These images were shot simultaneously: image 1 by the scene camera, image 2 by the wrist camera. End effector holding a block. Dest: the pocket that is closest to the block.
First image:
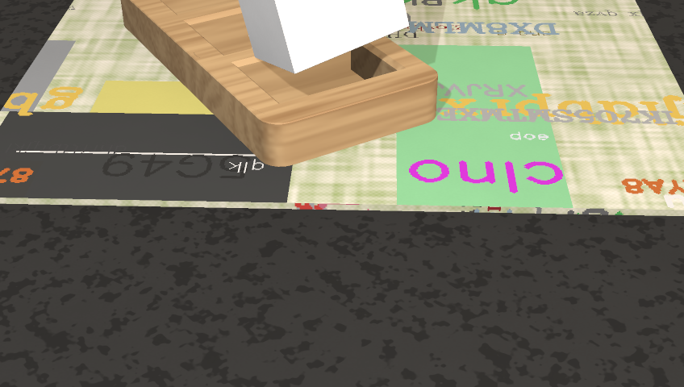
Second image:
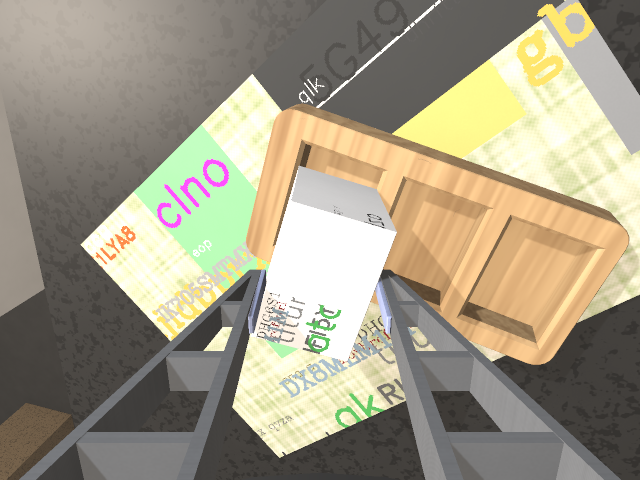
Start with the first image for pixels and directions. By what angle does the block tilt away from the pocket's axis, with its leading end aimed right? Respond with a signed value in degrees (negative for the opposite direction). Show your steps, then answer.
Leading end at [331, 42]
10 mm back along its center line: [325, 19]
If it were straight, that would be at [330, 20]
The difference has a component of 5.5 px left
At about 2.44 px/mm, that's 5.5 / 2.44 = 2.3 mm
Its tail end leans asin(2.3 / 10) = 13° that way, so its leading end points right
Answer: 13

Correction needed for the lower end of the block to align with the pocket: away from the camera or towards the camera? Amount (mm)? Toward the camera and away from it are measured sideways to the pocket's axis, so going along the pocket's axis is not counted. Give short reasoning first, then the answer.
The first image: leading end at [331, 42], pocket at [318, 65]
The second image: leading end at [320, 230], pocket at [326, 211]
Let g be the gap along the axis, d the offset away from the first image's camera, and s the offset to the right in the first image
s ≈ 5.6 mm
In the first image it looks 9.3 mm out along the axis: 0.9 g + 0.44 d = 9.3
In the second image it looks 3.3 mm across the axis (right is positive): 0.97 d - 0.23 s = 3.3
Solving: g = 8.0 mm, d = 4.7 mm
Answer: 4.7 mm towards

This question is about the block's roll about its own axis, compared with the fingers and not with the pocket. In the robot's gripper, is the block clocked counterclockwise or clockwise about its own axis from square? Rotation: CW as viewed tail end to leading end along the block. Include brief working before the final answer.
Across its leading end, its midline runs from [274, 65] to [385, 20]
Square in the fingers, that would run from [285, 68] to [373, 18]
So it's rolled about 17° clockwise
Answer: clockwise

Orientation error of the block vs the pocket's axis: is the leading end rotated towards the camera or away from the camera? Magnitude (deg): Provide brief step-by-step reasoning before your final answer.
If it were straight, the block would be seen about 65° from end-on
It's seen about 73° from end-on
Its tail end leans 73 - 65 = 8° away from the camera, so its leading end points towards the camera
Answer: 8° towards
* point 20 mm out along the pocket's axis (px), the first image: [317, 20]
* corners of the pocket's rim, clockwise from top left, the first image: [237, 62], [351, 33], [399, 67], [280, 100]
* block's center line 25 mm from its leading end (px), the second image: [321, 249]
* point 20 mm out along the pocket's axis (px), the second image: [315, 225]
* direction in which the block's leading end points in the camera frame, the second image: [0.00, -0.34, 0.94]
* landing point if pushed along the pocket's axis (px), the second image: [324, 224]
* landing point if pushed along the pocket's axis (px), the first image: [331, 59]

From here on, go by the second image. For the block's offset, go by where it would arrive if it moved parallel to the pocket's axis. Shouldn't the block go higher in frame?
Yes

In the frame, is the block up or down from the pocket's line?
It's down from the line in the frame.
